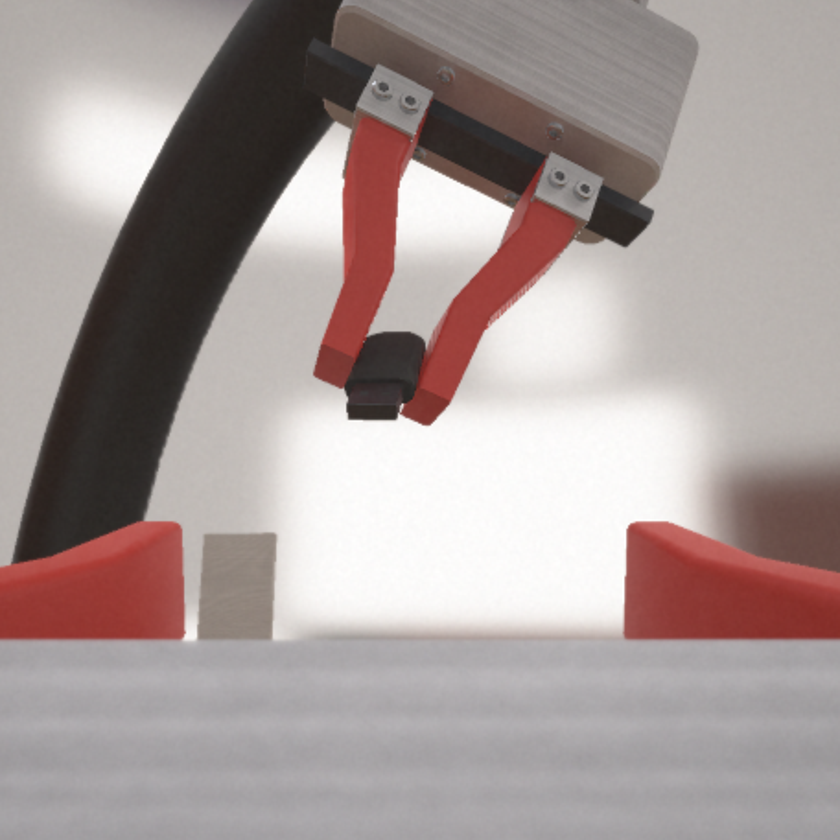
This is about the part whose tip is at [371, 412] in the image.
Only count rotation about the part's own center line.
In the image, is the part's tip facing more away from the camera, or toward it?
toward
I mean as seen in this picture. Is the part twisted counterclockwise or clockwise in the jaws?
counterclockwise
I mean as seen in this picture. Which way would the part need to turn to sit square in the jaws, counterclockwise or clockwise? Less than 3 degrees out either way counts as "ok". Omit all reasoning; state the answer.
clockwise
